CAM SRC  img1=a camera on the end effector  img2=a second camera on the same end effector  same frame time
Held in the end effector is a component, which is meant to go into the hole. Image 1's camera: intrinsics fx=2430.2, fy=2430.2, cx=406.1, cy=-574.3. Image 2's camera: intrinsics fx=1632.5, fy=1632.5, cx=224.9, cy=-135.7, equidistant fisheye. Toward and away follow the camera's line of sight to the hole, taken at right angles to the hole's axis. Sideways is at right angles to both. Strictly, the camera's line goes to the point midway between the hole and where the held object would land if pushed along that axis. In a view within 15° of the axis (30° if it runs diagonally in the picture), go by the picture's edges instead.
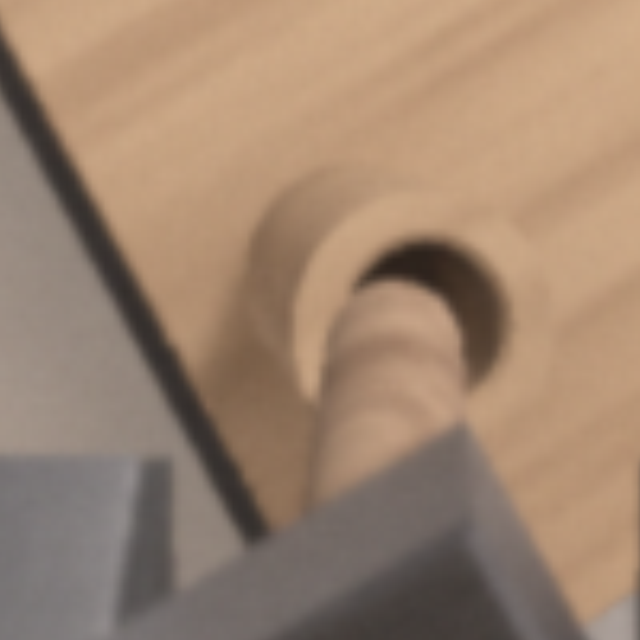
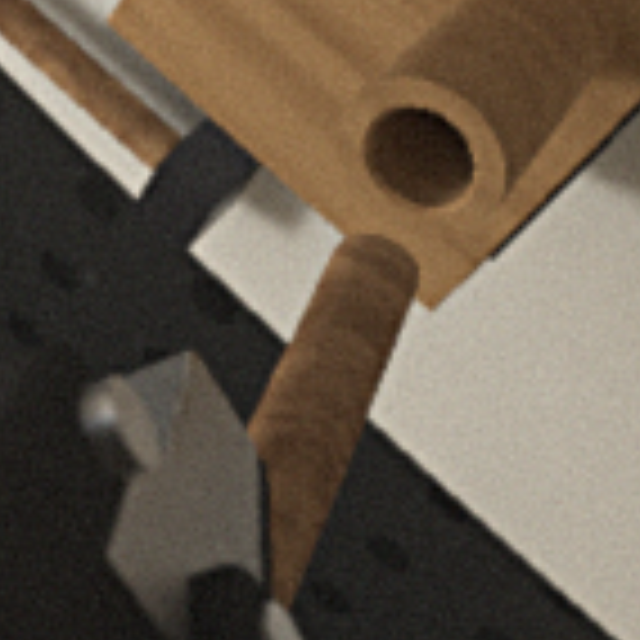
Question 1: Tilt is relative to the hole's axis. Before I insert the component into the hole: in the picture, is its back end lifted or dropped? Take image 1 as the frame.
Dropped
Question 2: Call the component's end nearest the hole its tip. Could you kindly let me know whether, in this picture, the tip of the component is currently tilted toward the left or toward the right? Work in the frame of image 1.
The tip is tilted toward the right.
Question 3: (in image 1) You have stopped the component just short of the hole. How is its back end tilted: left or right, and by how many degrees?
Left, 8°
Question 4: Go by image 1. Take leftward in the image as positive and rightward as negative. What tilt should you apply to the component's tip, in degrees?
8°
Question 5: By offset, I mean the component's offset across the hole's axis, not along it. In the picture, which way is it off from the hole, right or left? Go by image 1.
left
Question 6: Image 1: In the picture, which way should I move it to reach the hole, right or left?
right
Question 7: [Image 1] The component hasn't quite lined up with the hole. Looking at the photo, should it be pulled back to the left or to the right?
It should be pulled back to the right.
